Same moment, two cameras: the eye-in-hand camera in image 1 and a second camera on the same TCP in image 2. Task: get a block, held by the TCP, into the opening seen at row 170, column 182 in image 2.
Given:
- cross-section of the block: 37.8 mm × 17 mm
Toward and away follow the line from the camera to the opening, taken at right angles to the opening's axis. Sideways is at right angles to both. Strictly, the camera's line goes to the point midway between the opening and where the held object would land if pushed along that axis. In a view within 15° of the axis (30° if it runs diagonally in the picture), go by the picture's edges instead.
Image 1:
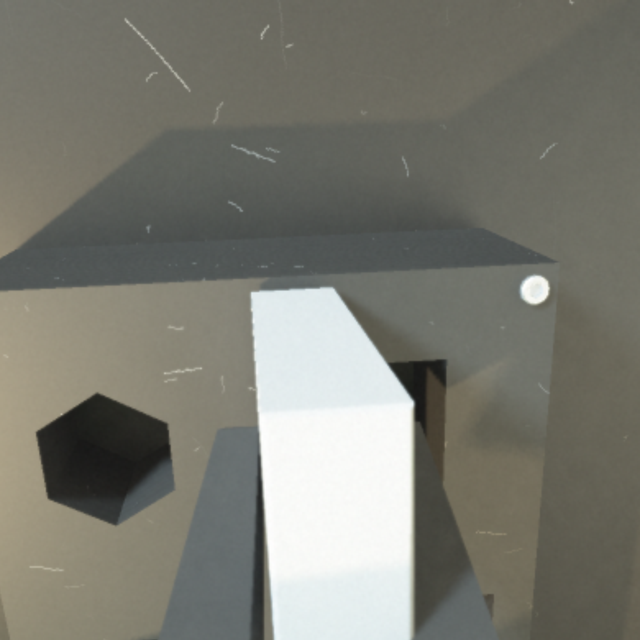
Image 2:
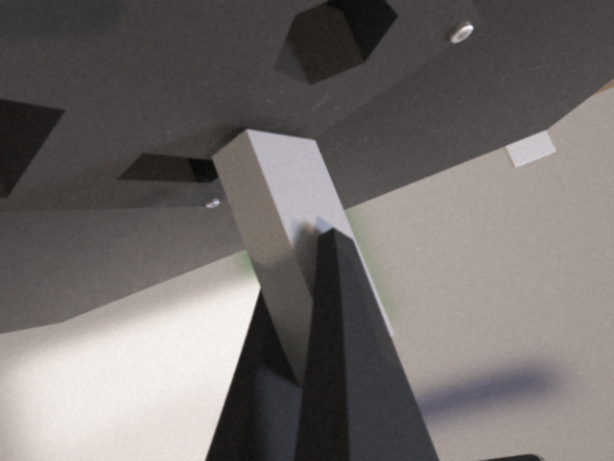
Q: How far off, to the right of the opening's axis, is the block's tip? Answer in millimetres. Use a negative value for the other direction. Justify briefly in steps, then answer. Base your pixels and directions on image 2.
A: Tip at (267, 146), opening at (182, 170)
Gap along the axis ≈ 2.3 mm
Pushed straight in, it lands at (265, 140)
Its miss has a component of 88.1 px to the right
Scale that way ≈ 2.88 px/mm
Offset = 88.1 / 2.88 = 30.6 mm
=> +30.6
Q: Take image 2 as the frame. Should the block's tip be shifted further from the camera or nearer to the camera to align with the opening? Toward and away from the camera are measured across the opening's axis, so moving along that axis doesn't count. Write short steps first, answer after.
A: Image 2: tip at (267, 146), opening at (182, 170)
Image 1: tip at (296, 376), opening at (406, 441)
Let g be the gap along the axis, d the offset away from image 2's camera, and s the offset to the right in image 2
s ≈ 30.6 mm
In image 2 it looks -0.9 mm out along the axis: 0.92 g + 0.39 d - 0.05 s = -0.9
In image 1 it looks -15.0 mm across the axis (right is positive): 0.93 d - 0.38 s = -15.0
Solving: g = 2.2 mm, d = -3.6 mm
=> Further
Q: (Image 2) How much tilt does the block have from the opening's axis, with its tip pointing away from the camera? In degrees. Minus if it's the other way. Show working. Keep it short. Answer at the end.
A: If it were straight, the block would be seen about 67° from end-on
It's seen about 69° from end-on
Its back end leans 69 - 67 = 2° further from the camera, so its tip points nearer to the camera
=> -2
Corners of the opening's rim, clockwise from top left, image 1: (368, 363), (446, 359), (442, 511), (369, 517)
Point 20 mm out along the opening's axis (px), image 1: (426, 480)
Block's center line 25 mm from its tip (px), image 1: (305, 414)
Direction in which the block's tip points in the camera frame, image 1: [-0.10, -0.30, 0.95]
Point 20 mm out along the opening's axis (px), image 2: (199, 223)
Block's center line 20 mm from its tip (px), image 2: (287, 198)
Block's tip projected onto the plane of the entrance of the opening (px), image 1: (295, 372)
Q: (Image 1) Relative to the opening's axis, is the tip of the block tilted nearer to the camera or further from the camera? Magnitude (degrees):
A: 2° further
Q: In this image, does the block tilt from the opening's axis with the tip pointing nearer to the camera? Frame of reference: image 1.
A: No
